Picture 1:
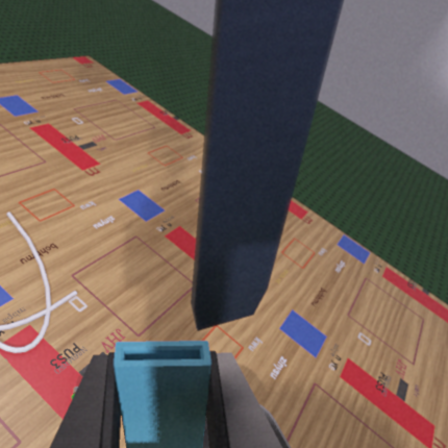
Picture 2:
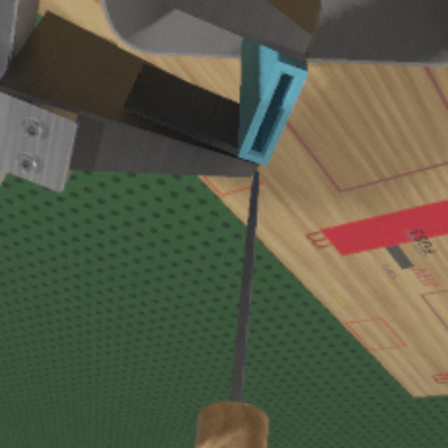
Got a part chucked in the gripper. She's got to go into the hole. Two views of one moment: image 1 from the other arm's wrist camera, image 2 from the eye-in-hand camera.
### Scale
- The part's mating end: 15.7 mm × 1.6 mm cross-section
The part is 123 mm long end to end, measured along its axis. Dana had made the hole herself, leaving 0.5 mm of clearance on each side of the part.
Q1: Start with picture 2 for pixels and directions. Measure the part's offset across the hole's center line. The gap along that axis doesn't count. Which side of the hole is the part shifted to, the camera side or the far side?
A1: The far side, 12.8 mm.
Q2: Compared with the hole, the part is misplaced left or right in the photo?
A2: Left
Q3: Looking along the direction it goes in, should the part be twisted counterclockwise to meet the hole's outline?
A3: No.
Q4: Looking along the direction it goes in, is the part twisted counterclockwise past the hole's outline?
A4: Yes.
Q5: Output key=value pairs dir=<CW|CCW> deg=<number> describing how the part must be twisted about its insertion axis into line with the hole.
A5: dir=CW deg=18.9
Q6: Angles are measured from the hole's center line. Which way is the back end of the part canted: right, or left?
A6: It's canted left.
